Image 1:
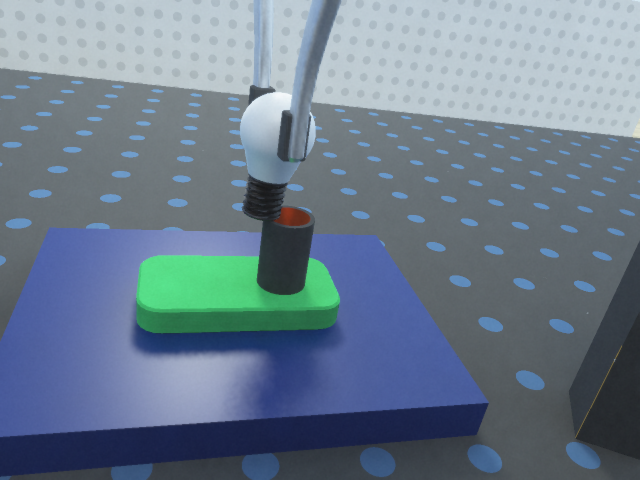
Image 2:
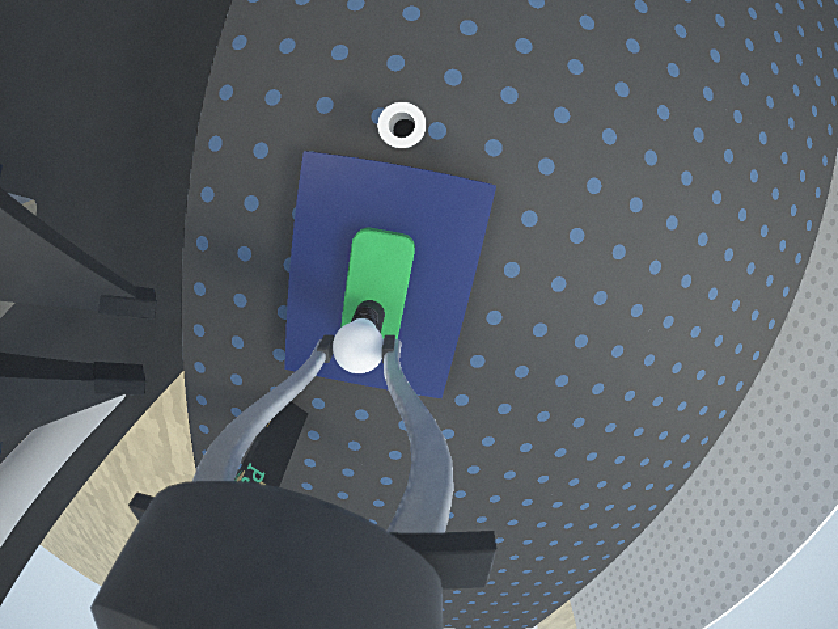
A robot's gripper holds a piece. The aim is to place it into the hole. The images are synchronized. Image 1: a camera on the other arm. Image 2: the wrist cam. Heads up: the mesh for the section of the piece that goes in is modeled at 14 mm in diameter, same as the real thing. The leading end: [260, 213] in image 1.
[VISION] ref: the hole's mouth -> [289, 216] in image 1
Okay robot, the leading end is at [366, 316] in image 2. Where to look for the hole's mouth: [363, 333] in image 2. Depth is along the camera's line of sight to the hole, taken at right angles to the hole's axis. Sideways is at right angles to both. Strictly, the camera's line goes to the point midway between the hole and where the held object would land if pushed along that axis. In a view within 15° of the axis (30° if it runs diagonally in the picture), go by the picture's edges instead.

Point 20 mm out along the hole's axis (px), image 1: [296, 163]

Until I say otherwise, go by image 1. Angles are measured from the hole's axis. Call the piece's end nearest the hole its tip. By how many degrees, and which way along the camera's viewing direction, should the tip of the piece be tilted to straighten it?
2.7° away from the camera

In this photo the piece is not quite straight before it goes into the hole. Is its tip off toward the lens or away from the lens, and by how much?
Toward the lens, 2.7°
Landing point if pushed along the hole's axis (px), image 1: [260, 215]
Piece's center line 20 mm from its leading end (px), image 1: [272, 158]
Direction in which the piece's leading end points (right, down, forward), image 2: [0.00, -0.48, 0.88]
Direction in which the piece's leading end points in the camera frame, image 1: [-0.23, 0.88, 0.40]
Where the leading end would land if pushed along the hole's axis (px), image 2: [366, 316]
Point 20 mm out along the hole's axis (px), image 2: [358, 350]

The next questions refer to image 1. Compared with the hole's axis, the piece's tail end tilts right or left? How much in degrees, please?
Right, 5.3 deg

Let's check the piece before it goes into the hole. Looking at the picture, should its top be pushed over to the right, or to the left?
Left

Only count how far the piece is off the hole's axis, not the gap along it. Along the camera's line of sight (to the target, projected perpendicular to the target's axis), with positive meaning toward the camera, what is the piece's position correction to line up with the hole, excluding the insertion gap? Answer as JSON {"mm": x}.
{"mm": -2.0}

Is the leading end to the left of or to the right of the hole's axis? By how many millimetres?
Left, 10.1 mm

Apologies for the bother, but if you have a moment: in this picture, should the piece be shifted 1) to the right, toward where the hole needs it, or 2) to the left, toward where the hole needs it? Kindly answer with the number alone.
1

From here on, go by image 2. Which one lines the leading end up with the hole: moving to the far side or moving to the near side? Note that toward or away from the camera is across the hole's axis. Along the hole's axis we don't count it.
Far side

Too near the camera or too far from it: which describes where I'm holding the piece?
Too near the camera.
